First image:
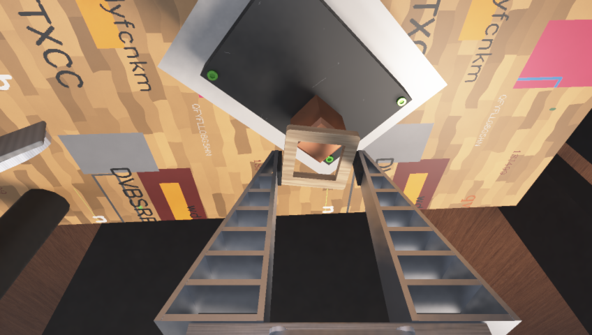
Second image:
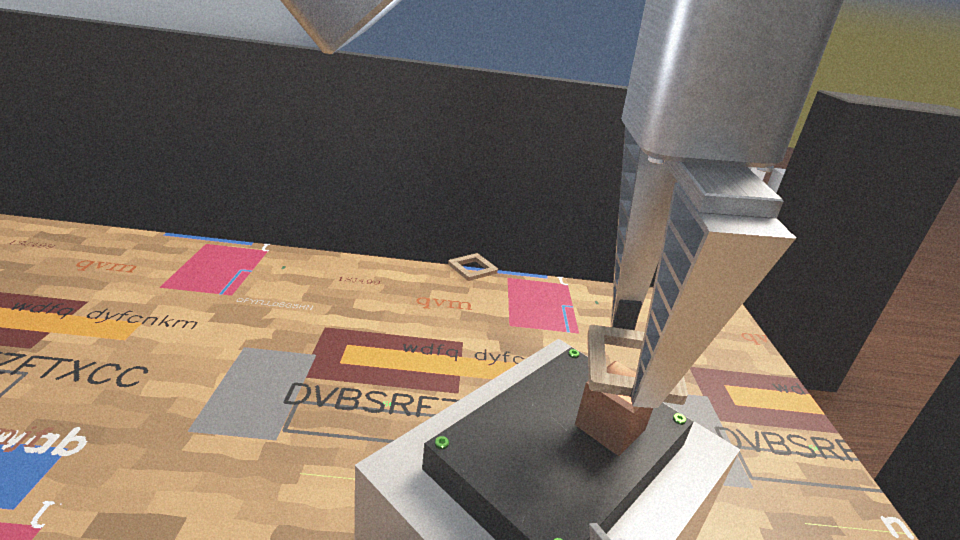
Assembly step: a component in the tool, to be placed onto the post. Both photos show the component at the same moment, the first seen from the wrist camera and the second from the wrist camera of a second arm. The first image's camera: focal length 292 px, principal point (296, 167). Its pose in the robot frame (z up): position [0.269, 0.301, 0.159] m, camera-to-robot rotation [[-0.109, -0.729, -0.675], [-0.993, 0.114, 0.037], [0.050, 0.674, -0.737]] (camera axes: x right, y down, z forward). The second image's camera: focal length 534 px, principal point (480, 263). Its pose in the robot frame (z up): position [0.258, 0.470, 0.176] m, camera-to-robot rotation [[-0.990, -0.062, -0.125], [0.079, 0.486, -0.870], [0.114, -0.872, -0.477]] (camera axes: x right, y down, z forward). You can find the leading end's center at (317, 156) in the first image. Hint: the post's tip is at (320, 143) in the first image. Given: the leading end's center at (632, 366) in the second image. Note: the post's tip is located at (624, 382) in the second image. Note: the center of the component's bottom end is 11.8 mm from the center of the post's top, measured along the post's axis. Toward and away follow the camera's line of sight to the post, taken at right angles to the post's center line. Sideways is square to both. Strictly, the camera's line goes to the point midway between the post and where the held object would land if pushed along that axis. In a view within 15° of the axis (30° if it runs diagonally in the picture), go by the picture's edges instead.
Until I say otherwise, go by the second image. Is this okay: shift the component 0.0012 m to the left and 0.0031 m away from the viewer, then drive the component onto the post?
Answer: No. Swing the component's rear end 3.7° away from the viewer, pivoting on its leading end. Roll it 35.6° clockwise, as seen from its rear end. Then make that move, and push it straight on.
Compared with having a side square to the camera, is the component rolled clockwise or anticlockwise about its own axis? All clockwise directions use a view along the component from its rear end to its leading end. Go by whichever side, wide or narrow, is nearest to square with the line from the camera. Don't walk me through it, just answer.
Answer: anticlockwise
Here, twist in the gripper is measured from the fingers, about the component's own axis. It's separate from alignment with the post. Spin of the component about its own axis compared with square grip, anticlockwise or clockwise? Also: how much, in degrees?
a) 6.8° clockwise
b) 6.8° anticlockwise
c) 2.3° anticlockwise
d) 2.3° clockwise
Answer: a
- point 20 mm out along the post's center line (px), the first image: (325, 166)
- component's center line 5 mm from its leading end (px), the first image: (318, 161)
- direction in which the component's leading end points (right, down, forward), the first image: [0.00, -0.64, 0.77]
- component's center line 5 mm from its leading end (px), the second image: (634, 357)
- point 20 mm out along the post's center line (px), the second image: (635, 346)
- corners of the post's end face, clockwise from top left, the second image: (593, 379), (616, 361), (655, 384), (633, 404)
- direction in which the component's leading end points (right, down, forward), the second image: [-0.07, 0.85, 0.52]
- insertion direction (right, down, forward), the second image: [-0.11, 0.87, 0.48]
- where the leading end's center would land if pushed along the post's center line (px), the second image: (625, 386)
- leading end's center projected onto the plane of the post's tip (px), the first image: (315, 143)
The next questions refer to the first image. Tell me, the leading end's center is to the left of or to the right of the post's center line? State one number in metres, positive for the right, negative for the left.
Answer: -0.0032
